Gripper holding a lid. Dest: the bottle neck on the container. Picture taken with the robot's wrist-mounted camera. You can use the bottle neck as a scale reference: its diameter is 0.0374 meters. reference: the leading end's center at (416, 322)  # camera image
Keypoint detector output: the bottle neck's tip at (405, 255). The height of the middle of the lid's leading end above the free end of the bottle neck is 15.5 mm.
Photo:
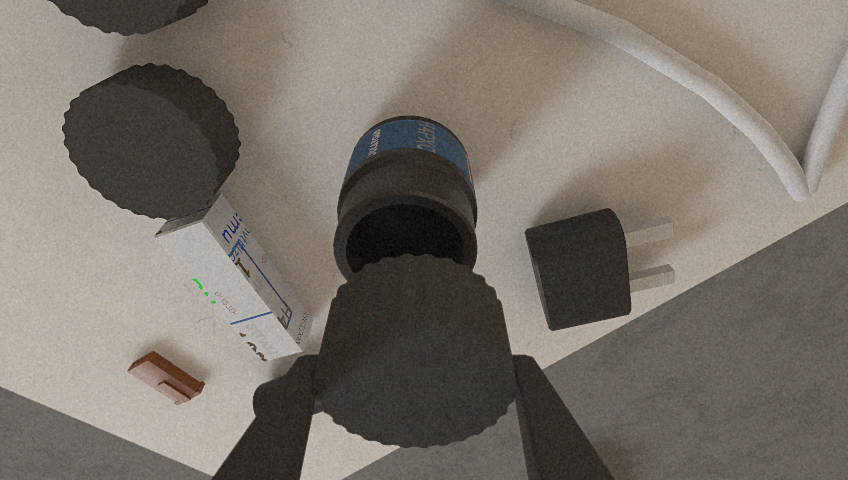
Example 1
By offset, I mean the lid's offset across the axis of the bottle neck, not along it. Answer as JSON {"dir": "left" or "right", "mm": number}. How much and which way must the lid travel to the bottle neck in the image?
{"dir": "left", "mm": 3.4}

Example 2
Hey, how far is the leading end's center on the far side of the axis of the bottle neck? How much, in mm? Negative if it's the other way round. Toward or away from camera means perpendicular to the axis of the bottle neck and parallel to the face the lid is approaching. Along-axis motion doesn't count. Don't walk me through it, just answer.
8.8

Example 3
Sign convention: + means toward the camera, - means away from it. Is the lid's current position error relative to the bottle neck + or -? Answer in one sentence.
The error is -.

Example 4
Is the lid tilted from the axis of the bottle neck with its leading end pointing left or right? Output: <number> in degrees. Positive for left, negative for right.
0

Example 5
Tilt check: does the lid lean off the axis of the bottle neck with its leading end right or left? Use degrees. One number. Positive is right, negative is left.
0

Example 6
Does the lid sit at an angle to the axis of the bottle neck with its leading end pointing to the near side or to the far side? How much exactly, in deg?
0°
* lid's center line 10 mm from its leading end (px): (415, 355)
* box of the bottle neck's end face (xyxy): [335, 194, 474, 305]
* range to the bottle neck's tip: 11.9 cm
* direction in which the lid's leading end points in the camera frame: [0.00, -0.58, 0.81]
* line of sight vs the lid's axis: 45°
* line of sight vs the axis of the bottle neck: 37°
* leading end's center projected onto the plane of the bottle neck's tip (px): (417, 281)
